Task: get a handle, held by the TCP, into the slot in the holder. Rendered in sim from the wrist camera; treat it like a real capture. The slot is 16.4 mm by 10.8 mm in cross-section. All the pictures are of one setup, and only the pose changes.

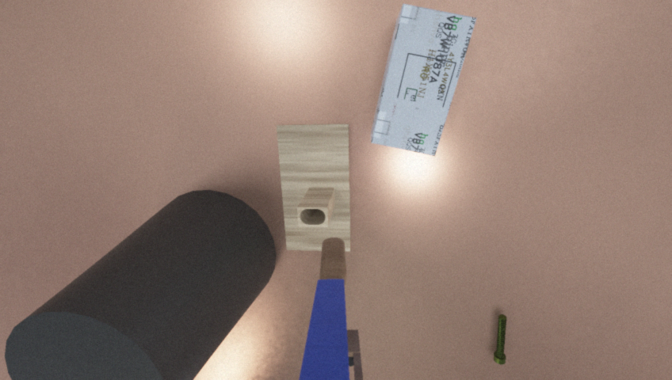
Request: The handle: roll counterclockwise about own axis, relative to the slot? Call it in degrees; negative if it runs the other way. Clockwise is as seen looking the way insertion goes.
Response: 0

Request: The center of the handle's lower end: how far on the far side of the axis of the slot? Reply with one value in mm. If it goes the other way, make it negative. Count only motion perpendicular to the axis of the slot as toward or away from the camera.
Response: 3.0

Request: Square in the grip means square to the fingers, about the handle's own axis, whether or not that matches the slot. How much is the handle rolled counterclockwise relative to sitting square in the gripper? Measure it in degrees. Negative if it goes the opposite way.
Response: 0

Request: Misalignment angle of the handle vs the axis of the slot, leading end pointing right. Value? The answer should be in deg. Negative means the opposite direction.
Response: -6

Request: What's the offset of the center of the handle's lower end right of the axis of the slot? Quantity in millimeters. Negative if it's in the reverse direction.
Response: 16.6
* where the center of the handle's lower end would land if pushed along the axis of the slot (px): [336, 229]

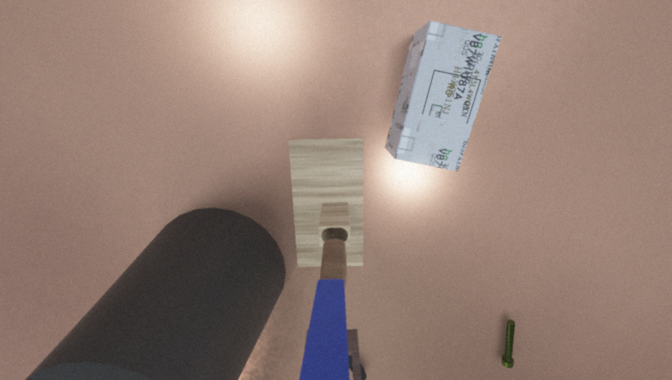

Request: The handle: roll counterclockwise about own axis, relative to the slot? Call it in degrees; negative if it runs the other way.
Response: 0

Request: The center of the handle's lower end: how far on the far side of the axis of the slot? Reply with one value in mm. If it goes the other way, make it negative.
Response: 0.0

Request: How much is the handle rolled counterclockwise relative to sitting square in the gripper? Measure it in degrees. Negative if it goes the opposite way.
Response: 0

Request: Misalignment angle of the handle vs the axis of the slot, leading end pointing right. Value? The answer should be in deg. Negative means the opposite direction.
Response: 0

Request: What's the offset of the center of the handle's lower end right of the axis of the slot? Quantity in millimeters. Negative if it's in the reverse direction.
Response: 0.0
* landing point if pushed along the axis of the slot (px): [334, 235]
